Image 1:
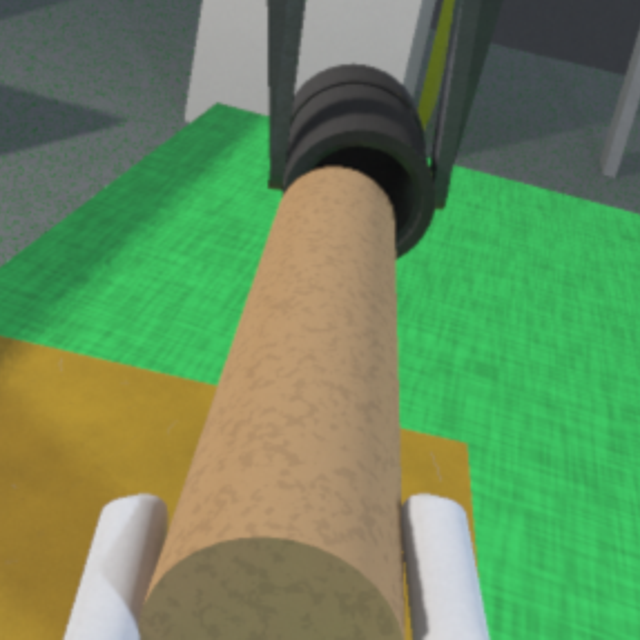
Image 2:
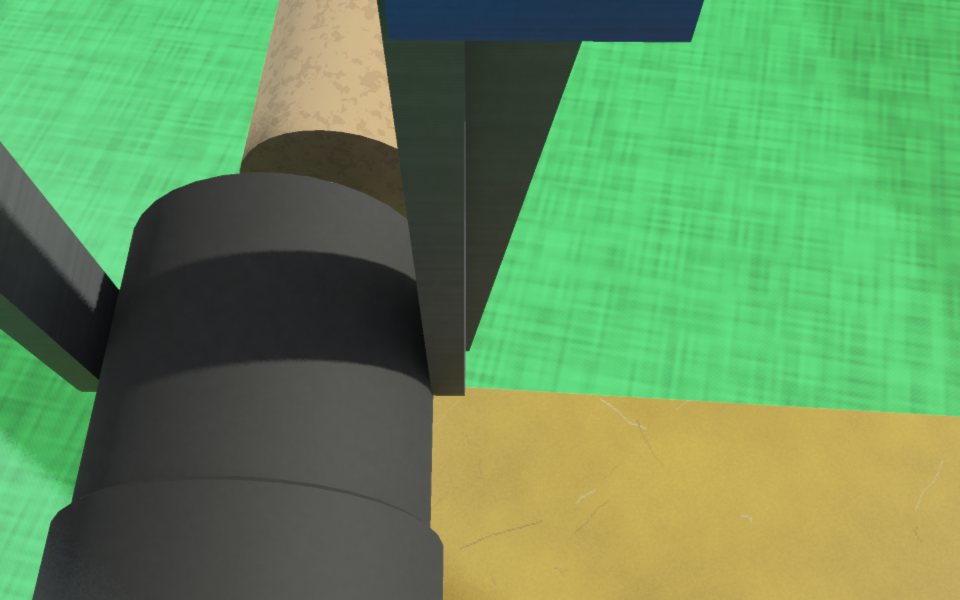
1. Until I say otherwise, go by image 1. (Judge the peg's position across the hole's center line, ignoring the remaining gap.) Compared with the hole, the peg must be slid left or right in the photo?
Right

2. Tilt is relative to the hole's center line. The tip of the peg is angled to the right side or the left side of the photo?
It is angled to the right side.

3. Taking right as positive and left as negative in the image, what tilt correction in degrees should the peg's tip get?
-4°

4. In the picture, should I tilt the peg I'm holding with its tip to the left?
Yes

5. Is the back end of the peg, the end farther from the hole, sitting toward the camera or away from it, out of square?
Toward the camera
